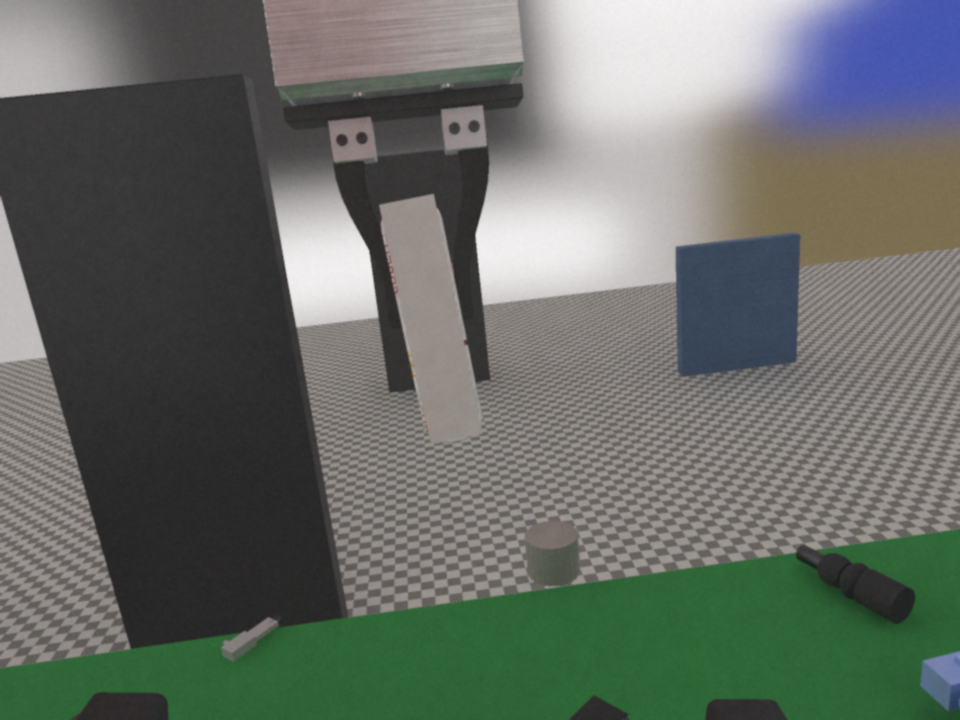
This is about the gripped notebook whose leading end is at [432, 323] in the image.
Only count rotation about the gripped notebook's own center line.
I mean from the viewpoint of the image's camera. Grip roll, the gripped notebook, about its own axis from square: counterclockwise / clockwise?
Counterclockwise
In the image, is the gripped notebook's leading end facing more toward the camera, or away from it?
Toward
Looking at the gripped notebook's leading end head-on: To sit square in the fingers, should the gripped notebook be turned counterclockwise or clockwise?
Clockwise
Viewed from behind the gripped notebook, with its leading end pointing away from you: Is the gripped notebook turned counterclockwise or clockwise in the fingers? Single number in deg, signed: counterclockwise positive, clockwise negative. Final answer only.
-5
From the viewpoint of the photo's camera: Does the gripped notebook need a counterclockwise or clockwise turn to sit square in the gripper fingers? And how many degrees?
5° clockwise
